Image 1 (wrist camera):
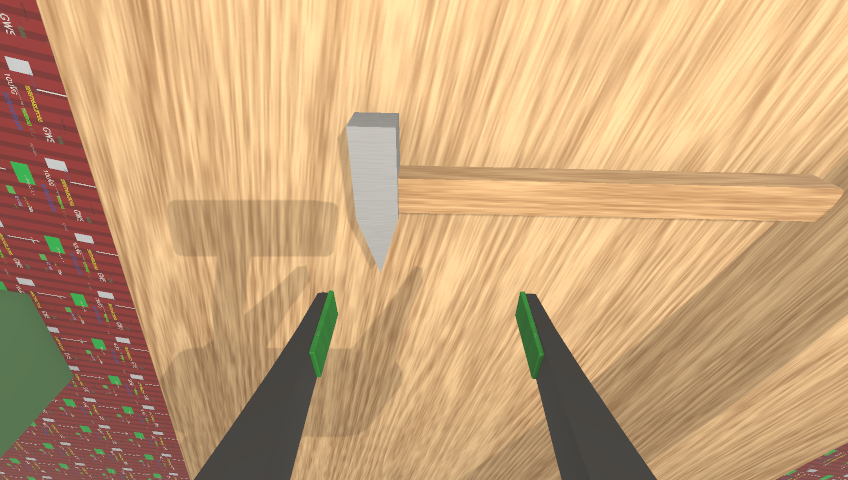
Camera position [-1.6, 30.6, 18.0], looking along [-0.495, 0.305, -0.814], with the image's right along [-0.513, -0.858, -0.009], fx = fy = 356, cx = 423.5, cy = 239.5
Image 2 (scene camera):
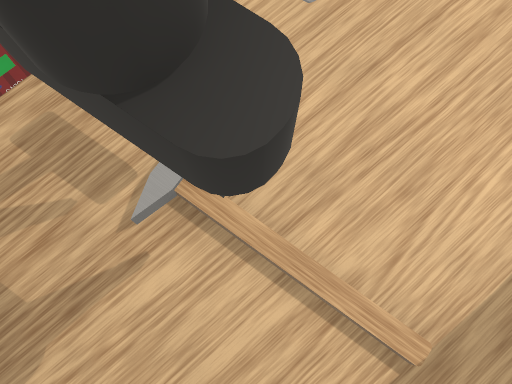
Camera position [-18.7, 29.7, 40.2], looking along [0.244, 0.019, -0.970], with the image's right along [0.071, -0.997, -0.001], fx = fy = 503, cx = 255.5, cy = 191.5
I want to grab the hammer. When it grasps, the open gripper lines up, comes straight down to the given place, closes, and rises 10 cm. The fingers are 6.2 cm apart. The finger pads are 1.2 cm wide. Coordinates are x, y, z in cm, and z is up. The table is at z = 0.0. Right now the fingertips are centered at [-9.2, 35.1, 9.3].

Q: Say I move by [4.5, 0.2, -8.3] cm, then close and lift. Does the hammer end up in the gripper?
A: Yes.

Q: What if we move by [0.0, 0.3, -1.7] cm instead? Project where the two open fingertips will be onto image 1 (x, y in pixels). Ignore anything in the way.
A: [339, 273] and [501, 273]

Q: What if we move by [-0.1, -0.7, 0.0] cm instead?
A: [353, 296] and [537, 297]
